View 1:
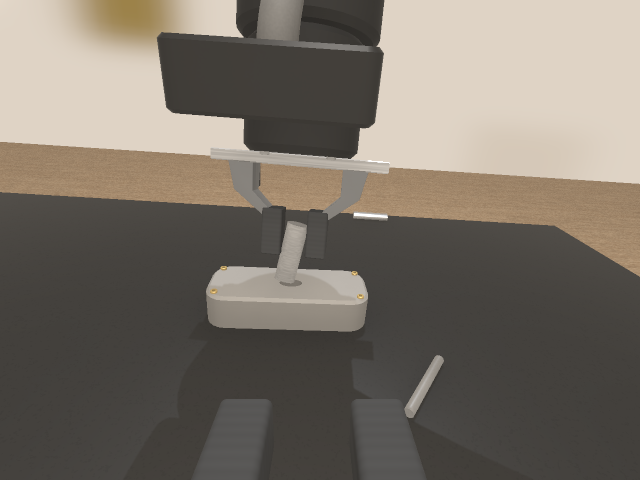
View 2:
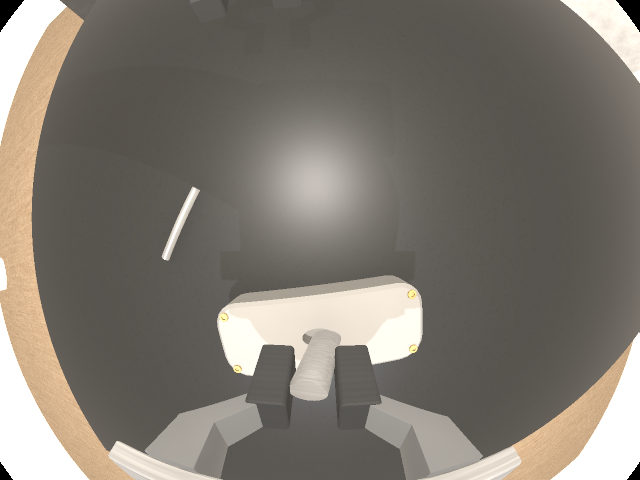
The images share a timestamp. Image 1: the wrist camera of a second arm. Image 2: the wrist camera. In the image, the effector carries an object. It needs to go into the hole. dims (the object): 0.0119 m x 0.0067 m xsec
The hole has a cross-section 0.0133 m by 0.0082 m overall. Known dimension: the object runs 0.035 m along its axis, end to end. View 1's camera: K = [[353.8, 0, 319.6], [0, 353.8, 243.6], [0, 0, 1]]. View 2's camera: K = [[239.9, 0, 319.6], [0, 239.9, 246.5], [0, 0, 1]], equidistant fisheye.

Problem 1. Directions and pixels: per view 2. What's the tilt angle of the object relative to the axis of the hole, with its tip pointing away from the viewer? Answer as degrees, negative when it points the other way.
-3

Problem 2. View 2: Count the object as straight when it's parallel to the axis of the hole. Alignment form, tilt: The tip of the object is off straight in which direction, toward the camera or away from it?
The tip is off straight by 3° toward the camera.

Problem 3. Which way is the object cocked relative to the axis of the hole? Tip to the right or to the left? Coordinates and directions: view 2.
Right

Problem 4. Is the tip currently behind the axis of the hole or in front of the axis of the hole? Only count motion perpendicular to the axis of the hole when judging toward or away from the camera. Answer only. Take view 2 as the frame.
In front

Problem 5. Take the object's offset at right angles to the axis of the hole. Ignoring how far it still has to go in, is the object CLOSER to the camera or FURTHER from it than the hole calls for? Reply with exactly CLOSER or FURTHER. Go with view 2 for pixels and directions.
CLOSER

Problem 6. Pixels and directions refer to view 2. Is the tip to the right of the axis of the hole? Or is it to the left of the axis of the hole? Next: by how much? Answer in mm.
4 mm right

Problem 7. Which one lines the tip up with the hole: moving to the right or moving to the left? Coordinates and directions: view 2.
Left

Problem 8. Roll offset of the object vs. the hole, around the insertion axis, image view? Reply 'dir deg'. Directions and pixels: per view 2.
cw 8

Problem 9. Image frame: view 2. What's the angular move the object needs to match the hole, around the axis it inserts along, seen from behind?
8 degrees counterclockwise
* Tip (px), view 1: (284, 279)
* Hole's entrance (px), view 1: (290, 282)
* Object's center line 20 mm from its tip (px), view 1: (291, 249)
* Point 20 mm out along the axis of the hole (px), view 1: (292, 252)
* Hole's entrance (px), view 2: (317, 337)
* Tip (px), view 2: (326, 337)
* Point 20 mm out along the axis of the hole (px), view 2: (317, 360)
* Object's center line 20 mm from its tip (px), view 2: (317, 363)
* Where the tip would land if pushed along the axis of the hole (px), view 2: (326, 334)
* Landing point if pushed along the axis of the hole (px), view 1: (284, 283)

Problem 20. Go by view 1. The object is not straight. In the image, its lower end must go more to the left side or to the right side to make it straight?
right

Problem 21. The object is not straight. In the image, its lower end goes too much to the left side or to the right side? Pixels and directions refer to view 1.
left

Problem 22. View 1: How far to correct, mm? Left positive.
-4 mm

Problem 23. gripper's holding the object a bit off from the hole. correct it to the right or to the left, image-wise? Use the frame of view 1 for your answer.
to the right
